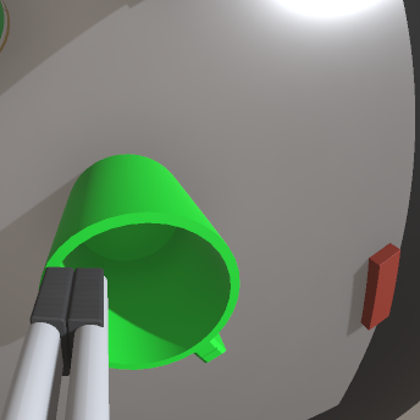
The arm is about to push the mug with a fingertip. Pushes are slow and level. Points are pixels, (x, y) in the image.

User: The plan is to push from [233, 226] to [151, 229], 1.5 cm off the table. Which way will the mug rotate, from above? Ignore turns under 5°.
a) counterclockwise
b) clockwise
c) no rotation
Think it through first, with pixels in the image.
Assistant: In the image, it goes mostly left.
The center of mass is at [139, 250]. Projected to the push's height, it's at [135, 230].
The push's line passes through the center of mass.
Pushing left, through the center of mass, slides it with almost no turn.
Answer: c
